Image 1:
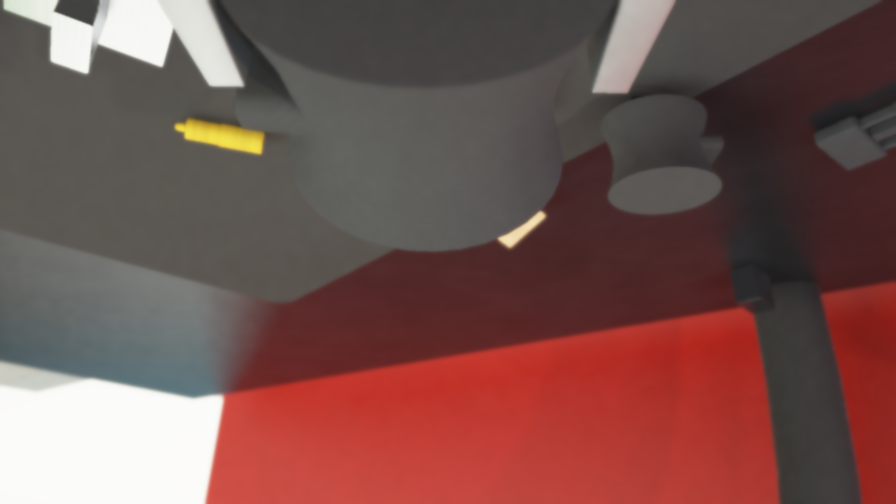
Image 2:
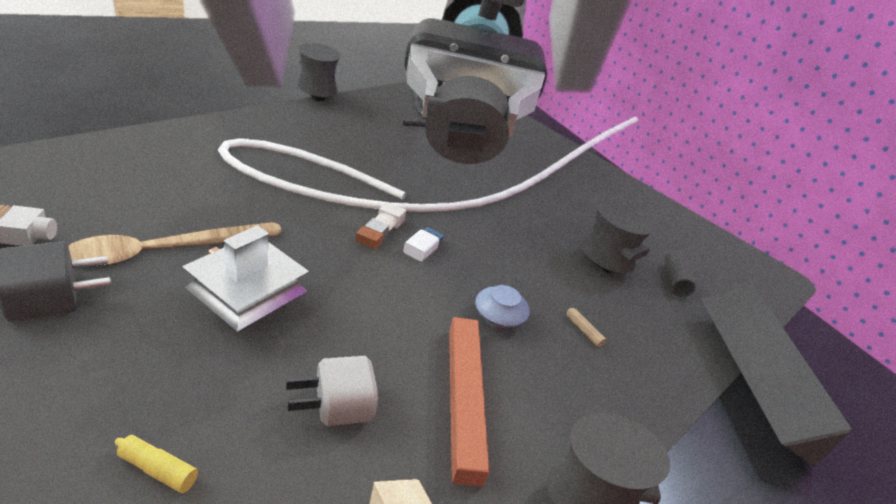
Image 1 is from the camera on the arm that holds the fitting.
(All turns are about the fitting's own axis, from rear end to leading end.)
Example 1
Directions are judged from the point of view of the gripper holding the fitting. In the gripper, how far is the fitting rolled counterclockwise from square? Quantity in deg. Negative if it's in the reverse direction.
-6
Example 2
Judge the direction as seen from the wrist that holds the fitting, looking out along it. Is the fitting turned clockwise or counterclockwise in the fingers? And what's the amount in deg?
6° clockwise
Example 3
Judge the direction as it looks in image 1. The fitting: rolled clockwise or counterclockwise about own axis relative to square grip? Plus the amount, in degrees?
6° clockwise
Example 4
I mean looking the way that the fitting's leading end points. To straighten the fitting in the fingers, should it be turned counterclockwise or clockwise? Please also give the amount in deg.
6° counterclockwise
